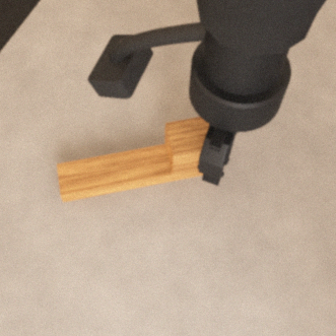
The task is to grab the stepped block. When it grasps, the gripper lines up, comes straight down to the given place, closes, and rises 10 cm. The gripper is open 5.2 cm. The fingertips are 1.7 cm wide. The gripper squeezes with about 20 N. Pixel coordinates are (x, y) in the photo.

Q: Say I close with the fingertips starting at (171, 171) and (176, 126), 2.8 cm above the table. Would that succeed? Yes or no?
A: Yes
